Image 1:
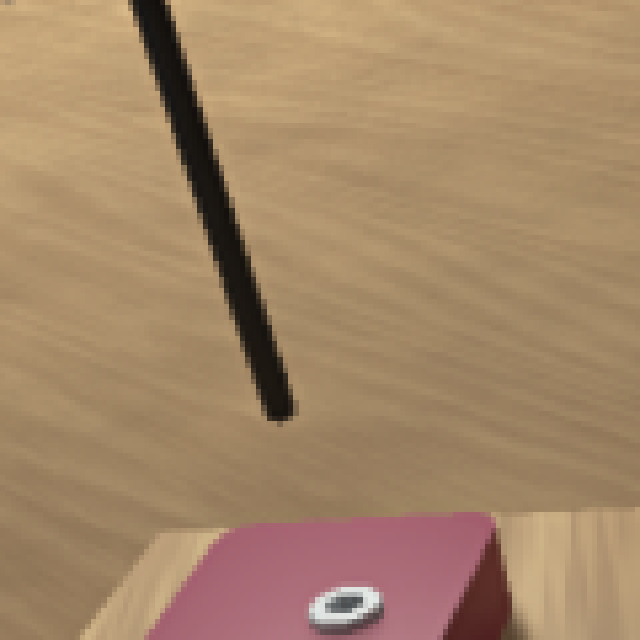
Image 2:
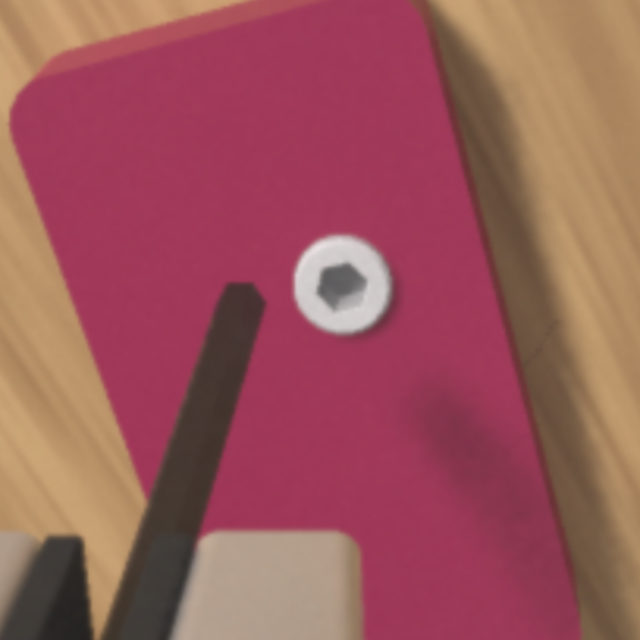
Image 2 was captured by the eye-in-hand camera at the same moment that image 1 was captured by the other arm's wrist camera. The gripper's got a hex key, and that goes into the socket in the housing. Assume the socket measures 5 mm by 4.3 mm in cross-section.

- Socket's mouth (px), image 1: (344, 603)
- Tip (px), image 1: (282, 416)
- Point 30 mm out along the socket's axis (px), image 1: (287, 377)
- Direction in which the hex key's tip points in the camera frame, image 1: [0.24, 0.84, 0.49]
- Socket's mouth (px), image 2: (342, 288)
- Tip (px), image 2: (241, 301)
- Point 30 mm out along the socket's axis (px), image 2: (320, 402)
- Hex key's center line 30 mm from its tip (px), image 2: (190, 463)
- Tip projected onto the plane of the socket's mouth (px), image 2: (266, 227)
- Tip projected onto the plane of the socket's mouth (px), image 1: (323, 575)
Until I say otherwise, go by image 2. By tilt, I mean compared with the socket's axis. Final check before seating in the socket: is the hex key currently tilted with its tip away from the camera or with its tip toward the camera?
It is tilted with its tip 4° toward the camera.
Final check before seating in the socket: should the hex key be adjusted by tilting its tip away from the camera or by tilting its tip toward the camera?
It should be adjusted by tilting its tip 4° away from the camera.
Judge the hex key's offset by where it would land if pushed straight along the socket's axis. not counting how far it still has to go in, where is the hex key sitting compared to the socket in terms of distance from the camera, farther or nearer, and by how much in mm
nearer, 3.5 mm
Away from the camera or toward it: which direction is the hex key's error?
Toward the camera.
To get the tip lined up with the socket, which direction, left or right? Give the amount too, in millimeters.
Right, 8.2 mm
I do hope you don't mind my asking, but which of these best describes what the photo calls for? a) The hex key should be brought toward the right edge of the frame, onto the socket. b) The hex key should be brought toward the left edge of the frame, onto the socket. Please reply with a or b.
a
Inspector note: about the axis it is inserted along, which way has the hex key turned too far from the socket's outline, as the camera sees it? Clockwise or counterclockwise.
clockwise
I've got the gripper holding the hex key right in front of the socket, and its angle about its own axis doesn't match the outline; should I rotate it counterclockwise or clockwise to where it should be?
Rotate it 14° counterclockwise.
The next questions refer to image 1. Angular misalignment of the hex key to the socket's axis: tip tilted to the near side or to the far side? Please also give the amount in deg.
Far side, 2°
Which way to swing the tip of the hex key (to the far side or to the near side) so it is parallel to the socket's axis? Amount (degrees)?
Near side, 2°
